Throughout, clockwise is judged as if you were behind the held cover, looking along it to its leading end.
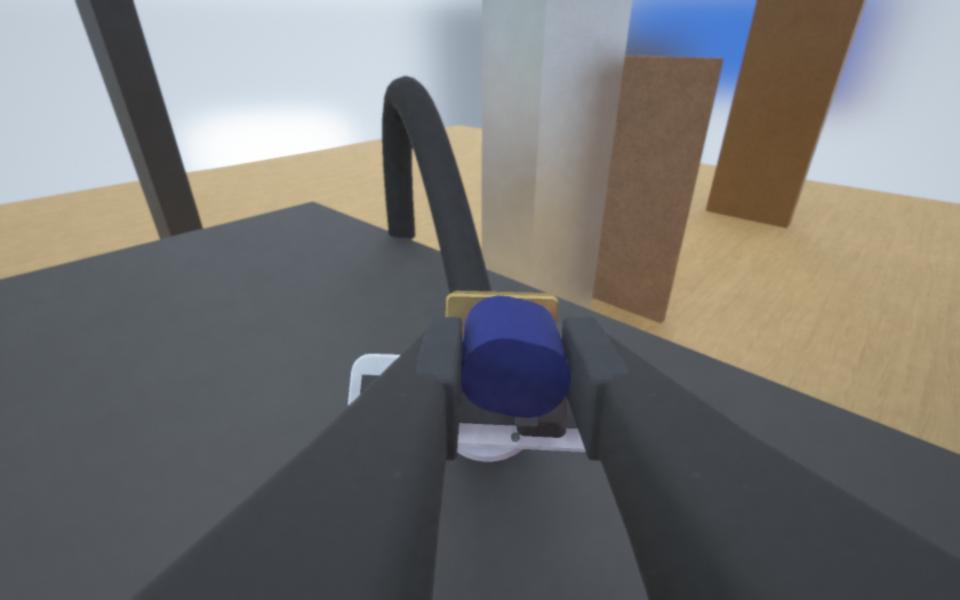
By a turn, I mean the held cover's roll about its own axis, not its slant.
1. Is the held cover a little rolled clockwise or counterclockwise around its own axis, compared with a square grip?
Clockwise
